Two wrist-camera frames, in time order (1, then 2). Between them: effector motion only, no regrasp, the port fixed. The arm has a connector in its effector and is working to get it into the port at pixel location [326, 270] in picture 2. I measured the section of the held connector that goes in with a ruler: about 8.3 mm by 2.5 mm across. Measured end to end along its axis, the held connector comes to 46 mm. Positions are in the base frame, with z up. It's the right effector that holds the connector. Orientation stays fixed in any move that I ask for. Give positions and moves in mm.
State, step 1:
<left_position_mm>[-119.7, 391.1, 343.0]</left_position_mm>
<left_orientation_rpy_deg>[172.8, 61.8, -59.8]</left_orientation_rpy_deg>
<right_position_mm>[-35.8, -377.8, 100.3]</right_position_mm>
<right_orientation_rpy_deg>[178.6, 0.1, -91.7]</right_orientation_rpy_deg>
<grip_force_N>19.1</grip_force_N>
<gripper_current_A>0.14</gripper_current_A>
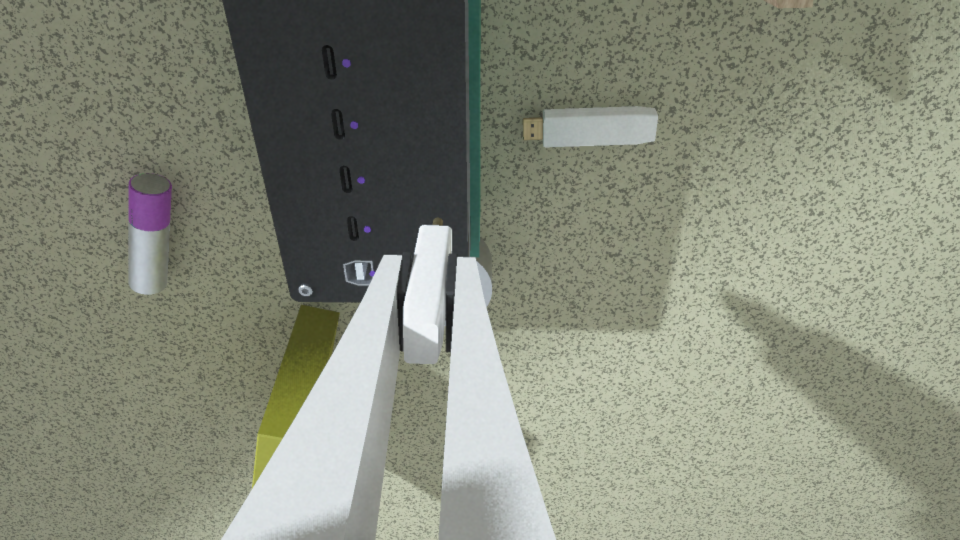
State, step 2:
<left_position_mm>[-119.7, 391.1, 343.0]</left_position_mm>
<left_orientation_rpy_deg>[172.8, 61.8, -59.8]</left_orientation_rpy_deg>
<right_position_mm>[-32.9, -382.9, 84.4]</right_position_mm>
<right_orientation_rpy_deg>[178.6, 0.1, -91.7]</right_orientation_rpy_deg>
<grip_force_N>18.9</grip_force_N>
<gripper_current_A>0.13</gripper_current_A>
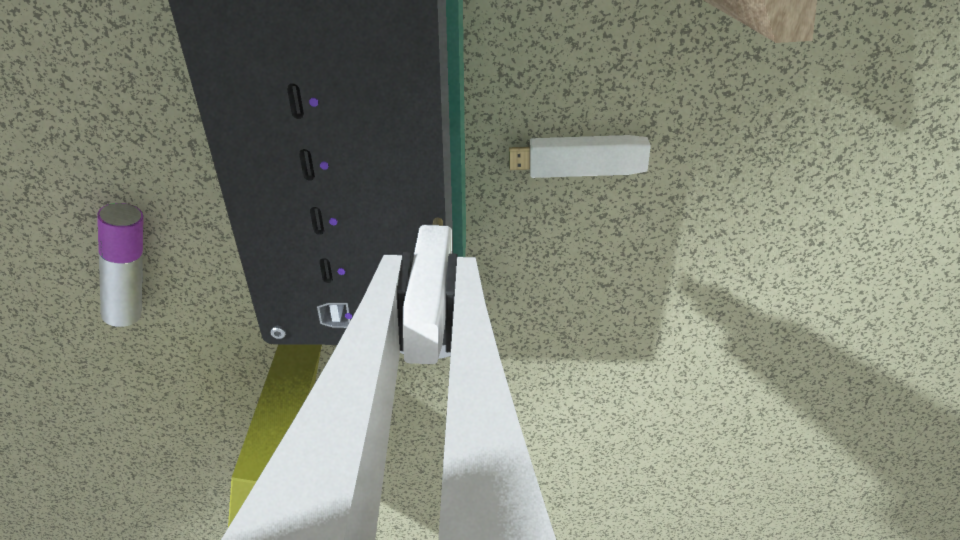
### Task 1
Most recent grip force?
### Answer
18.9 N
